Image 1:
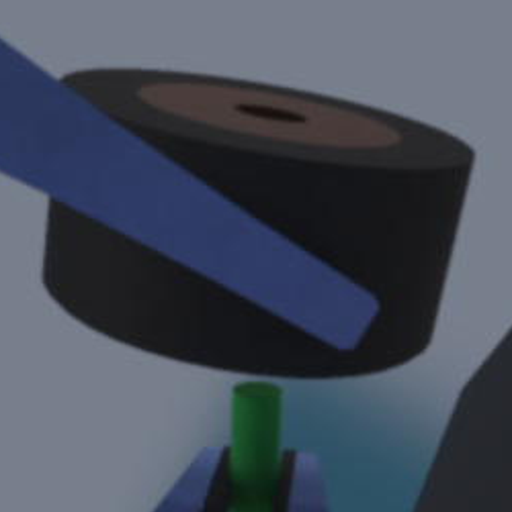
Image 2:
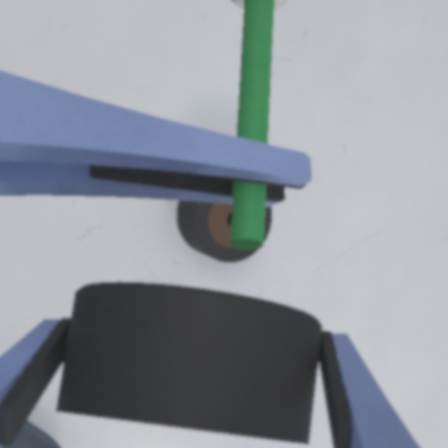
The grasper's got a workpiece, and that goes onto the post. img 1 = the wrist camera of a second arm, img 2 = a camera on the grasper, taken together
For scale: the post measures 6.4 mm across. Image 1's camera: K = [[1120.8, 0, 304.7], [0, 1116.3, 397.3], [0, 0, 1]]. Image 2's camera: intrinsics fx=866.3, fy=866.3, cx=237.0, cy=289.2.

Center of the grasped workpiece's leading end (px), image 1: (240, 302)
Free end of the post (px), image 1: (257, 390)
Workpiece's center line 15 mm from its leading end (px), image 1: (260, 175)
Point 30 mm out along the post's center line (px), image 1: (264, 154)
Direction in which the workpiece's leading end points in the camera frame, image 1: [-0.17, 0.91, 0.39]
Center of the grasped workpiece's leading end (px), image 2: (199, 307)
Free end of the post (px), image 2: (246, 244)
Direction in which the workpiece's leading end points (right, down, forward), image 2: [0.13, -0.98, 0.17]
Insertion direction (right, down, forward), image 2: [0.05, -0.96, 0.28]
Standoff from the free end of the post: 14 mm
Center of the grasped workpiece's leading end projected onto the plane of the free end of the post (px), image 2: (204, 232)
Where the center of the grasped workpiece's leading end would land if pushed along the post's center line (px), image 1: (237, 417)

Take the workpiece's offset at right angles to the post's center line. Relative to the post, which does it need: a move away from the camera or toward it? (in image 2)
away

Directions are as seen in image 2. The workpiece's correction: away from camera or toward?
Away from the camera.

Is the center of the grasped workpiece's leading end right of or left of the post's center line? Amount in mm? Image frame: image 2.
8 mm left

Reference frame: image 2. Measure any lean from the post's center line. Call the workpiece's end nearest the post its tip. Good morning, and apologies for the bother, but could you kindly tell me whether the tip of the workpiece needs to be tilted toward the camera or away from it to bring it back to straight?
Away

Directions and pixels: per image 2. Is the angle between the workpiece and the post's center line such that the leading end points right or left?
Right

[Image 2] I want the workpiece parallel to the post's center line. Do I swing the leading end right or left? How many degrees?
4° left
